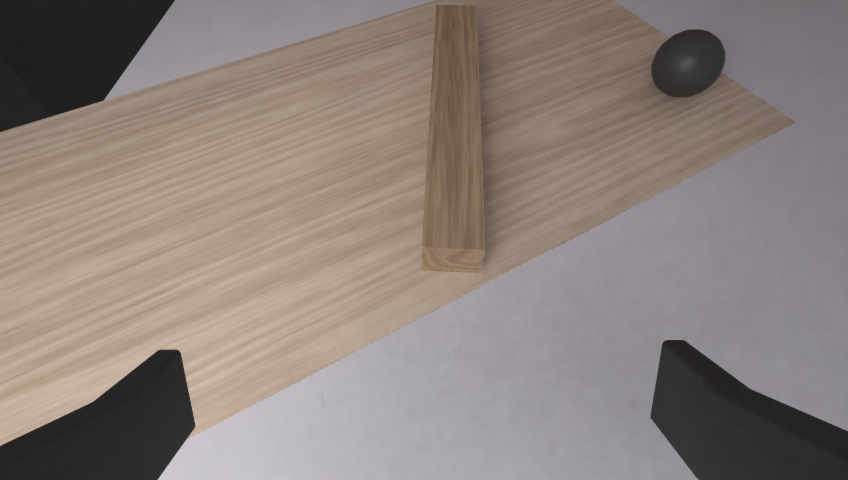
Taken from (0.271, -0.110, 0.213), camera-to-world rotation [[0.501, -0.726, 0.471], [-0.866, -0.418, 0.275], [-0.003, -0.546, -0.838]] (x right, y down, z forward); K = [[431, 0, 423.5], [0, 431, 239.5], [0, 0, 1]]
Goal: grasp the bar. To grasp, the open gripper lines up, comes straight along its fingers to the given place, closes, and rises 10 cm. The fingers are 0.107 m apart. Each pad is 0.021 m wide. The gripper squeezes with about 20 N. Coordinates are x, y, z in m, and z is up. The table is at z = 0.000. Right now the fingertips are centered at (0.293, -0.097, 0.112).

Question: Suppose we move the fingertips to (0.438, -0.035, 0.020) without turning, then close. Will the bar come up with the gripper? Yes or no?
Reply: Yes

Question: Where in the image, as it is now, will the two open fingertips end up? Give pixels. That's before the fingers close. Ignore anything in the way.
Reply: (367, 162) and (543, 160)

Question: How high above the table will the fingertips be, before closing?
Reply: 0.020 m
